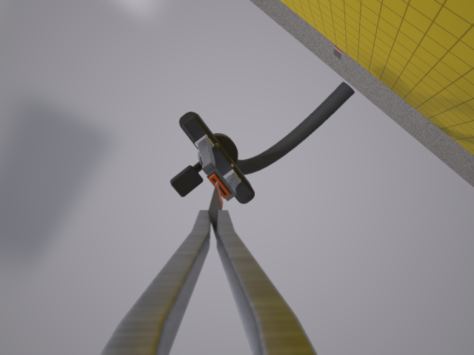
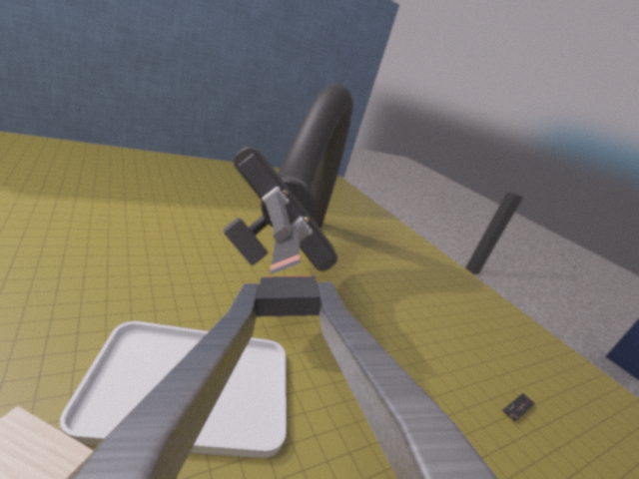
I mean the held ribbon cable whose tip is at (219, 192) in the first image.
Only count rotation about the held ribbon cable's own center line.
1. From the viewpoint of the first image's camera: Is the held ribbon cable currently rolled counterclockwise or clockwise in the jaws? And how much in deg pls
Counterclockwise, 15°
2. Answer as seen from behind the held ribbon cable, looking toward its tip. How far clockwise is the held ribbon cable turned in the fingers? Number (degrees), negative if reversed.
-15
